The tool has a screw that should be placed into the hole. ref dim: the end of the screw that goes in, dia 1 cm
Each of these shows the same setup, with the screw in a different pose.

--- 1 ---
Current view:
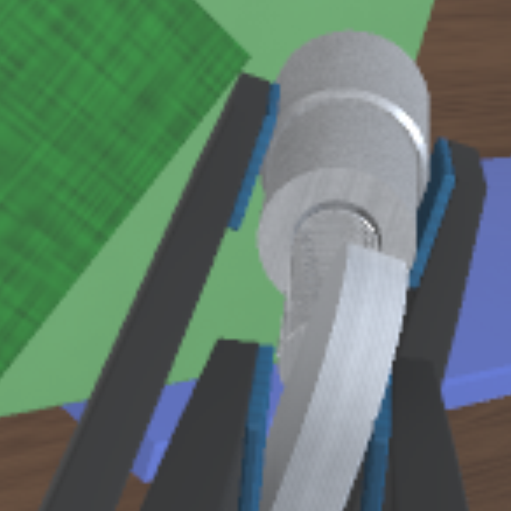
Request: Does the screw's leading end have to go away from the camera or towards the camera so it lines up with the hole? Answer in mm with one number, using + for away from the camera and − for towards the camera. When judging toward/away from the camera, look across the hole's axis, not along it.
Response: 0.0
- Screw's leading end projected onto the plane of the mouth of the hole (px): [336, 241]
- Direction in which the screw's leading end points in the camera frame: [0.04, -0.25, 0.97]

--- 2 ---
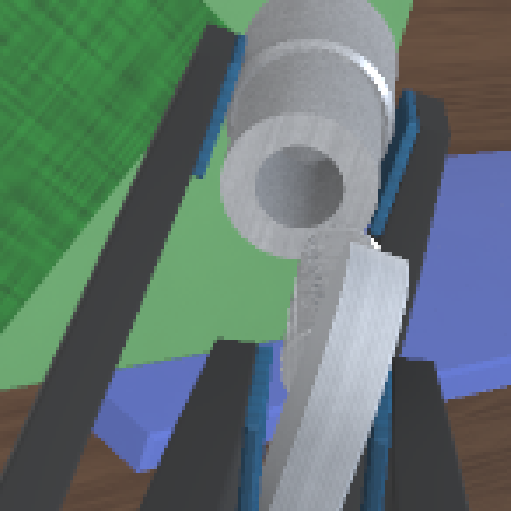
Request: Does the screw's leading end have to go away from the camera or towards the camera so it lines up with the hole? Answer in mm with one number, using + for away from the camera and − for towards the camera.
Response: -7.2
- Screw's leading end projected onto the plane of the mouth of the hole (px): [343, 250]
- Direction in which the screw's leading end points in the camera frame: [0.05, -0.19, 0.98]

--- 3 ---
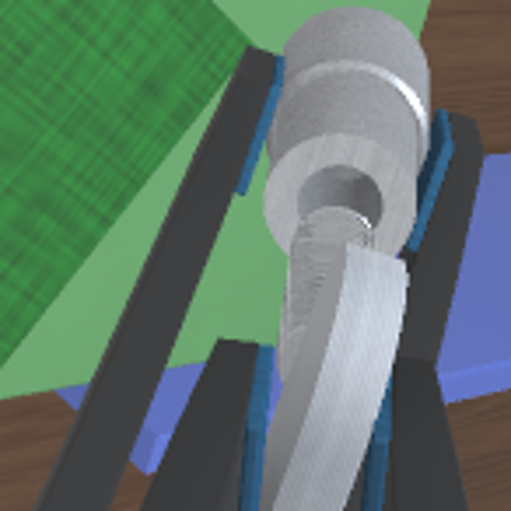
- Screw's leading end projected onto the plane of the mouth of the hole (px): [338, 205]
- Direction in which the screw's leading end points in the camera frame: [0.04, -0.25, 0.97]

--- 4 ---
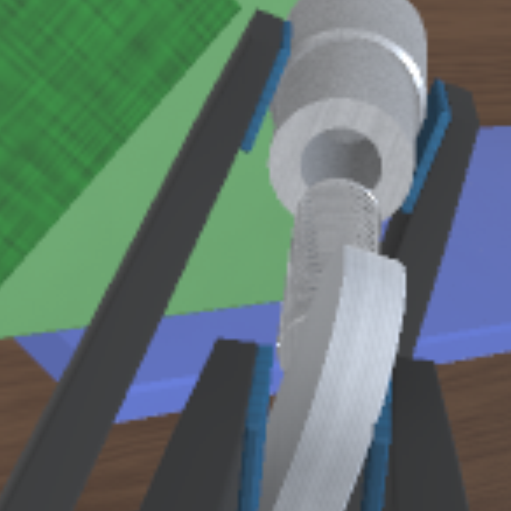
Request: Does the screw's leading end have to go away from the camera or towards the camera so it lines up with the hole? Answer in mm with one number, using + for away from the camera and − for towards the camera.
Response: 4.4
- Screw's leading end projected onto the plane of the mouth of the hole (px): [346, 134]
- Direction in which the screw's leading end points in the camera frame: [0.05, -0.35, 0.94]

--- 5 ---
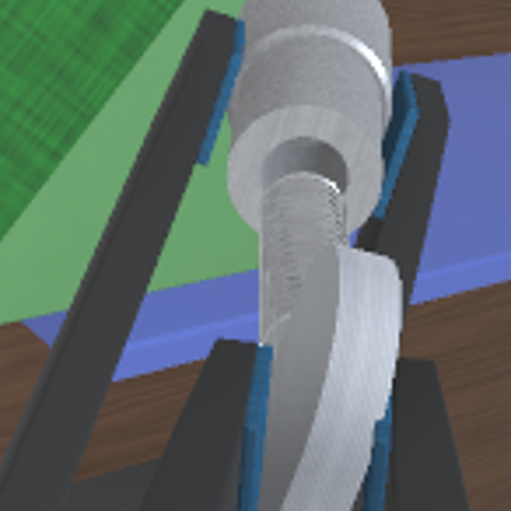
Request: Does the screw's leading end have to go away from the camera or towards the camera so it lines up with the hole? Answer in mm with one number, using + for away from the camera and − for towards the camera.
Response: -0.1
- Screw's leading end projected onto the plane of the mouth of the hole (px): [304, 177]
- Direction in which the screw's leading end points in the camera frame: [-0.04, -0.36, 0.93]

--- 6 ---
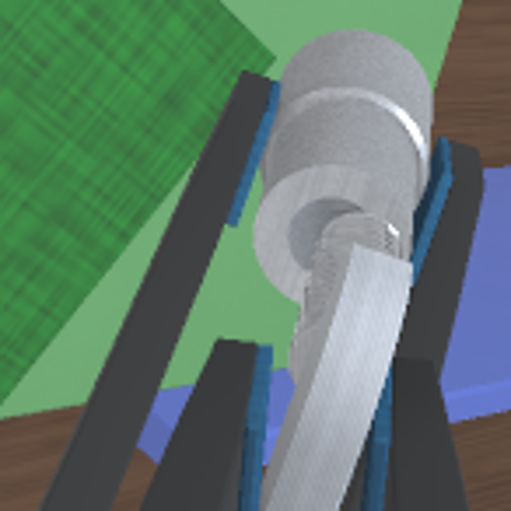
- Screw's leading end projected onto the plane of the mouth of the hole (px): [361, 242]
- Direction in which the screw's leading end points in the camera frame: [0.10, -0.24, 0.97]

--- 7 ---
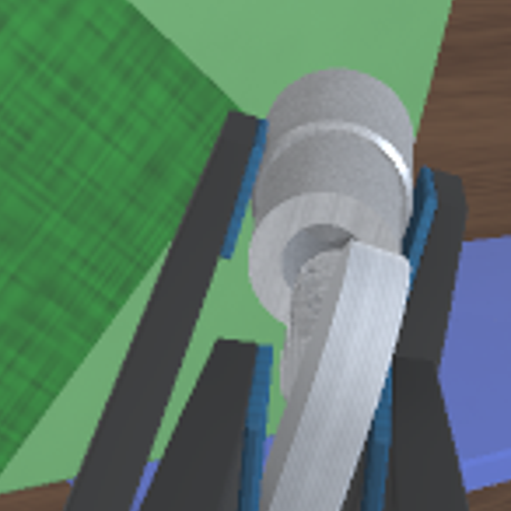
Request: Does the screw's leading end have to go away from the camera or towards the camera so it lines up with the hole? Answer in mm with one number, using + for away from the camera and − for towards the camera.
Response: 1.3
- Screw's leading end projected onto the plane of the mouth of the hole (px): [340, 256]
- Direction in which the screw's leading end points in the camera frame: [0.04, -0.11, 0.99]

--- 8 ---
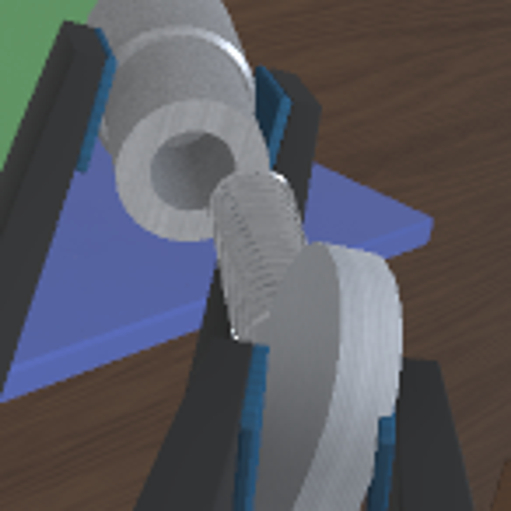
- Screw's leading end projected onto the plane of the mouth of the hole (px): [236, 157]
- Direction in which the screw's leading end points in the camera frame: [-0.17, -0.38, 0.91]
